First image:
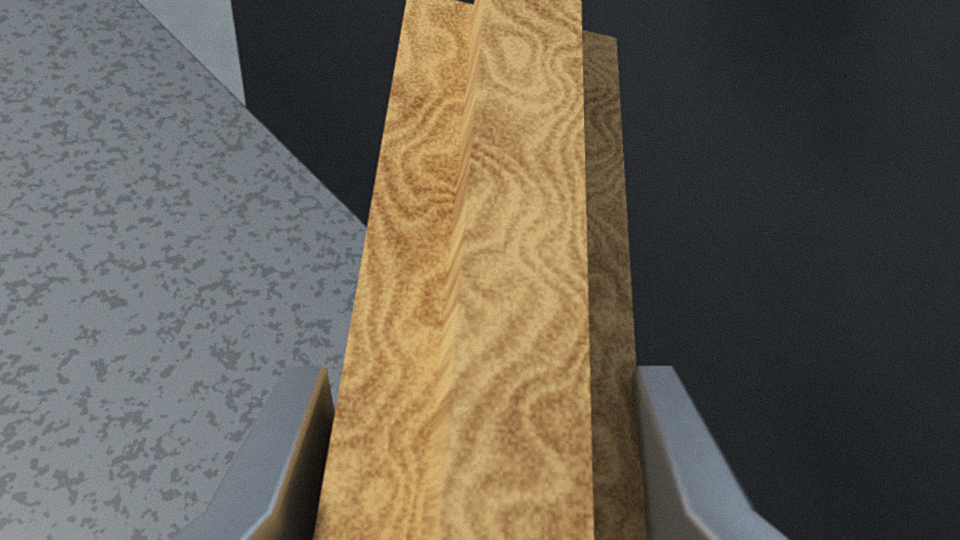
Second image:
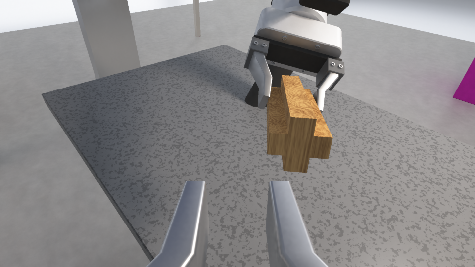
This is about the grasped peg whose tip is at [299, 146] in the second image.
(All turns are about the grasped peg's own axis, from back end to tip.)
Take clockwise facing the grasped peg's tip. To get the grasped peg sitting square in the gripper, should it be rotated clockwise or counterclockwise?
Clockwise

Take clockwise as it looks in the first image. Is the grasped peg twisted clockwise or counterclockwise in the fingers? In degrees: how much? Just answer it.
Clockwise, 12°

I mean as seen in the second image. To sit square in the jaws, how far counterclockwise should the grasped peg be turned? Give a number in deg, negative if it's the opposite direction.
-12
